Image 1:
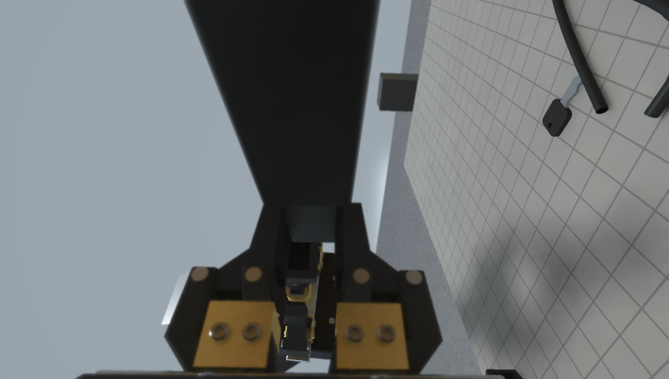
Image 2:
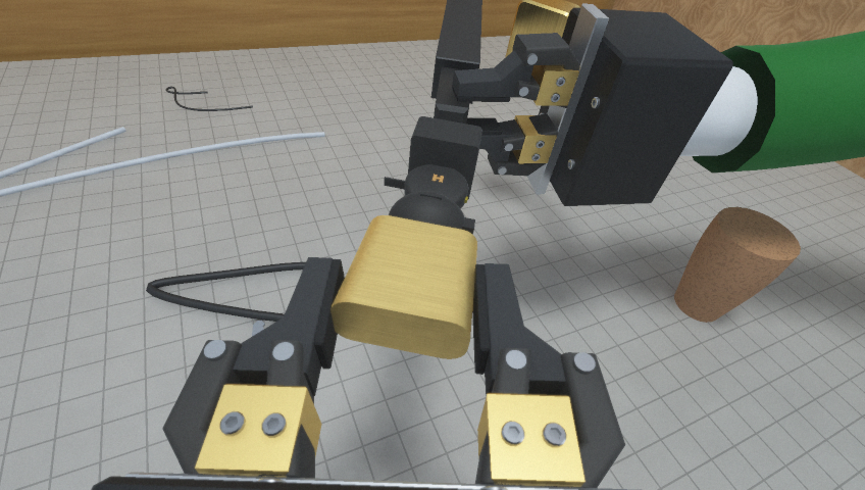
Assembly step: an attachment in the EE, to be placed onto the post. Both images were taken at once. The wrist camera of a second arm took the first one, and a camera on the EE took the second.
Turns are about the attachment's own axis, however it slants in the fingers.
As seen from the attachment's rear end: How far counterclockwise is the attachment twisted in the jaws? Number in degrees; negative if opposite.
-5

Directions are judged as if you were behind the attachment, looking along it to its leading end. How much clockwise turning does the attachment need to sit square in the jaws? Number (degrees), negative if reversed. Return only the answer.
-5

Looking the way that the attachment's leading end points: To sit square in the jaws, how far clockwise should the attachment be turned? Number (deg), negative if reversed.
-5

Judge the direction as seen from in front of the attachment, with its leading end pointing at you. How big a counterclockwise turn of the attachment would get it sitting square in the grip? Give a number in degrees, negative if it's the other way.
-5
